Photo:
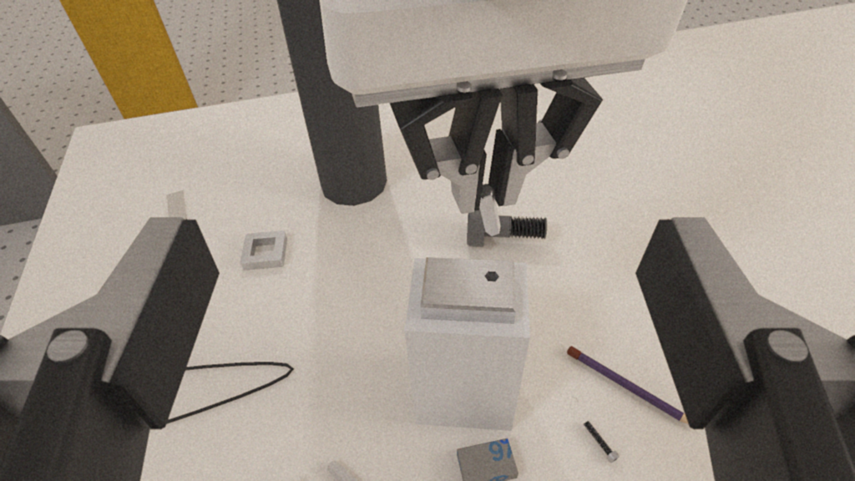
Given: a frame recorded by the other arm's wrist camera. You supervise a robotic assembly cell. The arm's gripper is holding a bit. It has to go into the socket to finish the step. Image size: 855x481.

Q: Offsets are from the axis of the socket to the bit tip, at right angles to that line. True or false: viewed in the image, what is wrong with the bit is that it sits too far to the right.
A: False
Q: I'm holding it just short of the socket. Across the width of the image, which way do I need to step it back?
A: To the right.
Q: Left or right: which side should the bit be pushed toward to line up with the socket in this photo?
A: right
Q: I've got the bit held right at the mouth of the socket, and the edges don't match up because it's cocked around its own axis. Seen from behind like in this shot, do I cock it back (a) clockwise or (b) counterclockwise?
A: a
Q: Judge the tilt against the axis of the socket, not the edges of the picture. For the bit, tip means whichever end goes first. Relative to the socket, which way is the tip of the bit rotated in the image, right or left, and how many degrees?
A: Right, 6.6 degrees
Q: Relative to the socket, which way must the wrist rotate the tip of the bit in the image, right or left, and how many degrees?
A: Left, 6.6 degrees
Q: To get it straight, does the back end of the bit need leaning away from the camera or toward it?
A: Away from the camera
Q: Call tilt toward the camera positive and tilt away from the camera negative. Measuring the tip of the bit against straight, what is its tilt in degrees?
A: -20.9°
